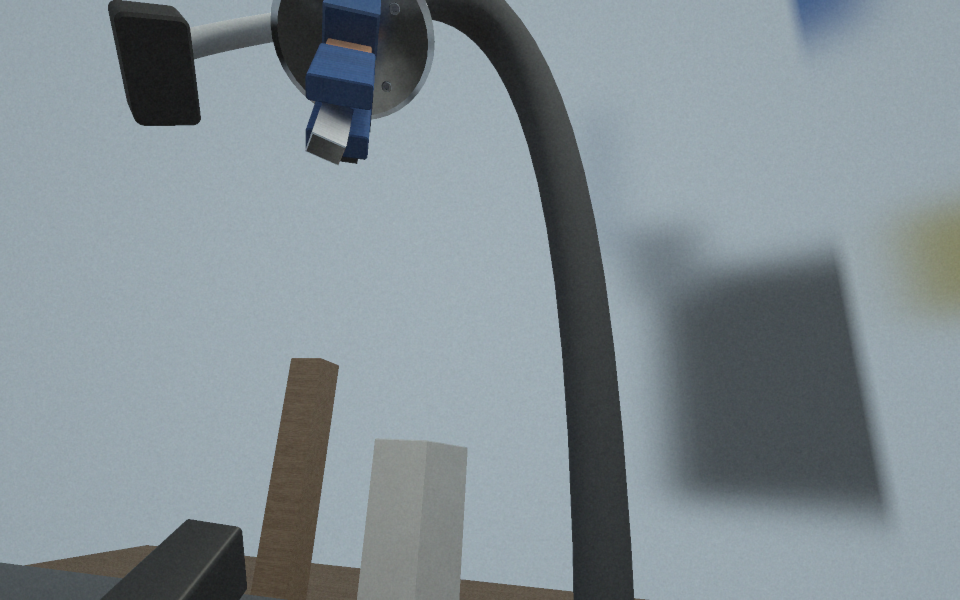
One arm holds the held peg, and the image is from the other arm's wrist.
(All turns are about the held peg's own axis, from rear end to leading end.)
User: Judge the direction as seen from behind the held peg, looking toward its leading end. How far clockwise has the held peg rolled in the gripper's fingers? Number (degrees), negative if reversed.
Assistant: -17.2
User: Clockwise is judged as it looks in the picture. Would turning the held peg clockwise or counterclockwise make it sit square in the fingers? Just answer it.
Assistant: Counterclockwise
